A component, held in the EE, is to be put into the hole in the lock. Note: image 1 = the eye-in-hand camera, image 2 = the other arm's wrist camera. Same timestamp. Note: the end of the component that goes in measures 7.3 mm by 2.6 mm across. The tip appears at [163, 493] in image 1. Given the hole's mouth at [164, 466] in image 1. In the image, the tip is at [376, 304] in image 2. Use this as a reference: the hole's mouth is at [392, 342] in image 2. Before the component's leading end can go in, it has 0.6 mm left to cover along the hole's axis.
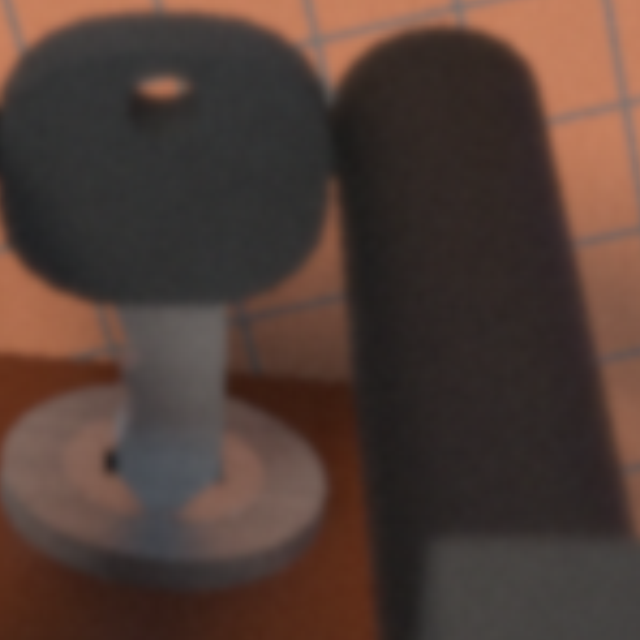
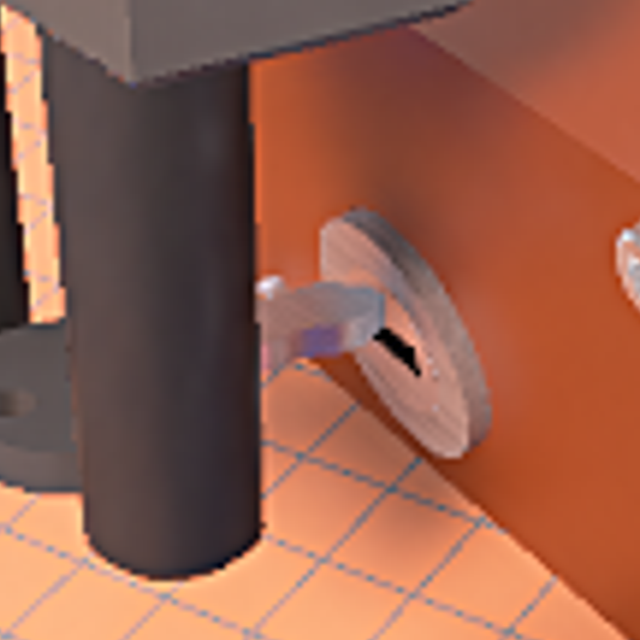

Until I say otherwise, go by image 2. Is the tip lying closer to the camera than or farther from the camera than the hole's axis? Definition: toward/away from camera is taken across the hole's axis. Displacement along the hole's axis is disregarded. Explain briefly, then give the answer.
Image 2: tip at [376, 304], hole at [392, 342]
Image 1: tip at [163, 493], hole at [164, 466]
Let g be the gap along the axis, d the offset away from image 2's camera, and s the offset downward in image 2
s ≈ -3.2 mm
In image 2 it looks -0.3 mm out along the axis: 0.95 g + 0.32 d = -0.3
In image 1 it looks 0.2 mm across the axis (right is positive): 0.73 d - 0.68 s = 0.2
Solving: g = 0.6 mm, d = -2.7 mm
So: closer
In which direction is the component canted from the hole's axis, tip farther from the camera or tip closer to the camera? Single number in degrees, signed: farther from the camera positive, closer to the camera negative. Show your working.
If it were straight, the component would be seen about 71° from end-on
It's seen about 57° from end-on
Its back end leans 71 - 57 = 14° closer to the camera, so its tip points farther from the camera
So: +14
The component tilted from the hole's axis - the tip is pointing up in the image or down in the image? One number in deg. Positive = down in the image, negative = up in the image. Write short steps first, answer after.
Tip at [376, 304]
30 mm back along its center line: [49, 412]
If it were straight, that would be at [52, 483]
The difference has a component of 61.7 px up in the image
At about 13.81 px/mm, that's 61.7 / 13.81 = 4.5 mm
Its back end leans asin(4.5 / 30) = 9° that way, so its tip points down in the image
So: +9
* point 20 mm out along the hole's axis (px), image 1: [196, 194]
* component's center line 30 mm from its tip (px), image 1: [163, 131]
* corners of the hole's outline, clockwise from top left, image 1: [104, 448], [223, 458], [224, 484], [103, 474]
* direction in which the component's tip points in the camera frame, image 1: [0.00, 0.75, 0.66]
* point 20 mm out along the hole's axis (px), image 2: [184, 458]
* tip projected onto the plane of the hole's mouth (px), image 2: [382, 301]
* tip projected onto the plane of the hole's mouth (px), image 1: [162, 501]
